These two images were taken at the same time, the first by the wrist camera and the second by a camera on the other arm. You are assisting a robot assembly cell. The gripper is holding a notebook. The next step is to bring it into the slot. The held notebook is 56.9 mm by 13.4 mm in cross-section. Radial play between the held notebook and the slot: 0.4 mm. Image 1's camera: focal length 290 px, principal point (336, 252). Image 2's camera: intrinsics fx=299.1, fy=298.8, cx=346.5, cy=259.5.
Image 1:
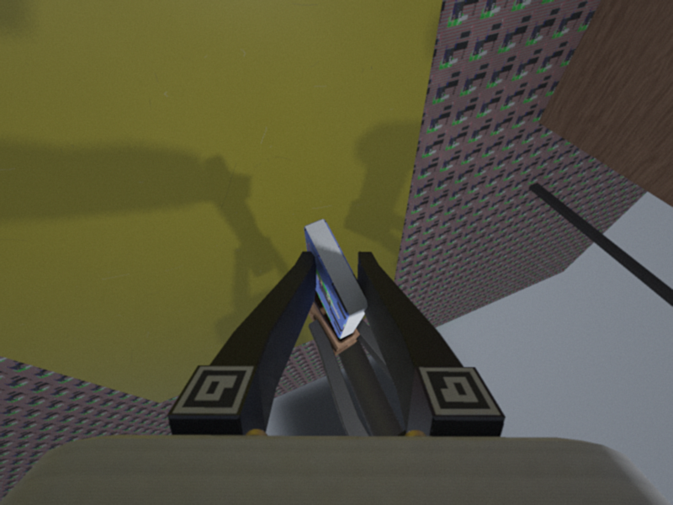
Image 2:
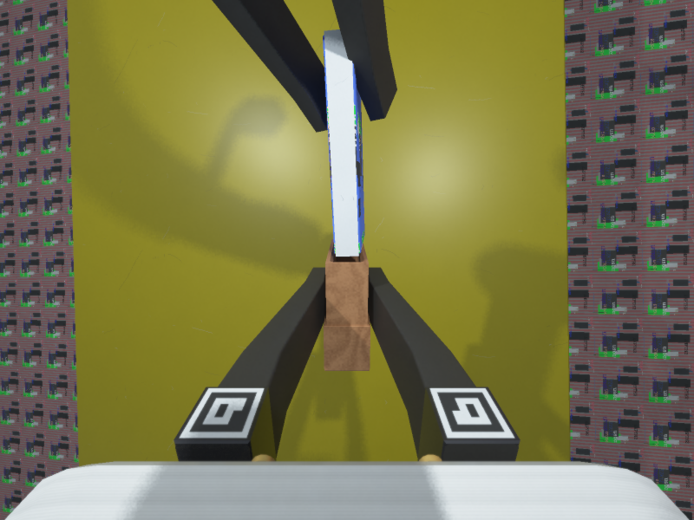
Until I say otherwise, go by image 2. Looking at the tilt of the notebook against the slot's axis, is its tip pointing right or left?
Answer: right

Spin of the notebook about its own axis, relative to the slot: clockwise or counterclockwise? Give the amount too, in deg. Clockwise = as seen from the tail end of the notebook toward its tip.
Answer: 5° clockwise

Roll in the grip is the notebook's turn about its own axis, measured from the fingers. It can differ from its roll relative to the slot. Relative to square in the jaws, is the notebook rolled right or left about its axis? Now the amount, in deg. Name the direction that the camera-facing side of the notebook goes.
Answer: 26° right

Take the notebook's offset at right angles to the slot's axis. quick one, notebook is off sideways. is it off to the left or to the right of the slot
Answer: to the right

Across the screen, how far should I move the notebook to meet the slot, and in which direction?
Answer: 2.8 mm to the left

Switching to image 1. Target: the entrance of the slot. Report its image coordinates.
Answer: (328, 307)

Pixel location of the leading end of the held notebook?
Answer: (331, 304)

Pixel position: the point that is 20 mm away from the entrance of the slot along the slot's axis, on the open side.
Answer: (330, 301)

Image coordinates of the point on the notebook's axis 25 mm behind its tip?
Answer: (332, 297)

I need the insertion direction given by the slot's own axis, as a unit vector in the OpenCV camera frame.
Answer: [-0.07, 0.42, 0.91]

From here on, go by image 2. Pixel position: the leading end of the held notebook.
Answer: (351, 244)

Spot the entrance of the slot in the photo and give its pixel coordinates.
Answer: (347, 249)

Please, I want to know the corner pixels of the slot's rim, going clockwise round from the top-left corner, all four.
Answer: (336, 240), (357, 240), (361, 261), (332, 261)

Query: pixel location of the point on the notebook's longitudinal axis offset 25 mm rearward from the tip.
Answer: (350, 201)

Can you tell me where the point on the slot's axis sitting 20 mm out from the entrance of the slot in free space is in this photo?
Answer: (347, 215)

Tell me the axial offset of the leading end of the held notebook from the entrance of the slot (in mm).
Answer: 2.6

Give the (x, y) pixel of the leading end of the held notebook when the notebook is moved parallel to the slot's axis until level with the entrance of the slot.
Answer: (351, 248)

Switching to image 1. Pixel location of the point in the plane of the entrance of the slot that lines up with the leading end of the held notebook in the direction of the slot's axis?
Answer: (331, 305)

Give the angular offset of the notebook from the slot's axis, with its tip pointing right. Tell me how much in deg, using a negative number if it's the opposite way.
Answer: 2
